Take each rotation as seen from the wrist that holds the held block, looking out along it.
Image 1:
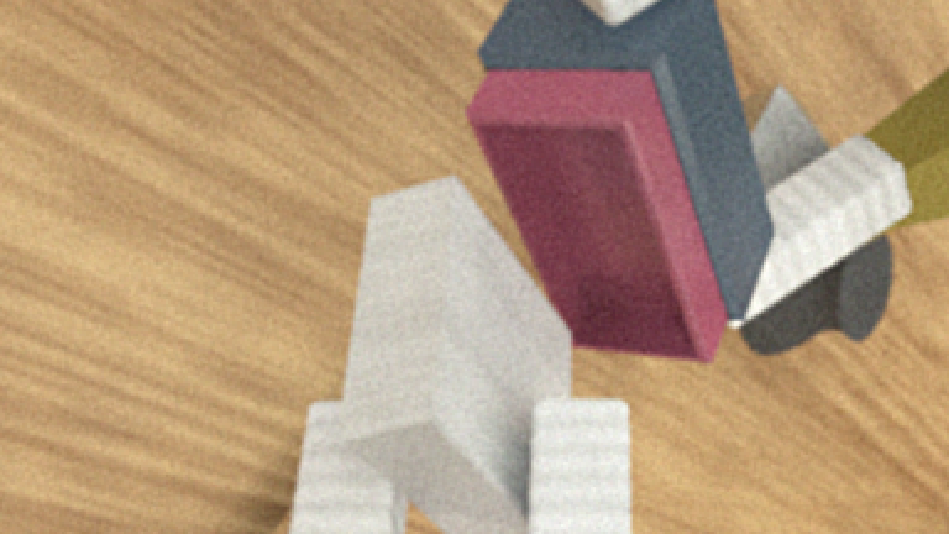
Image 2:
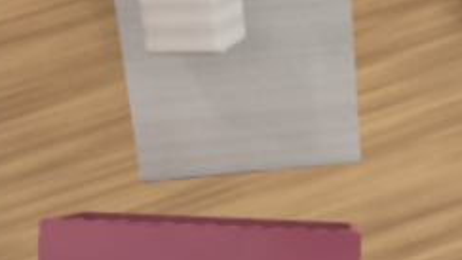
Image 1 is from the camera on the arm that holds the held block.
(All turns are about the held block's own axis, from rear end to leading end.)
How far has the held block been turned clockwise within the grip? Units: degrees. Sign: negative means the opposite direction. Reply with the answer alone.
-21
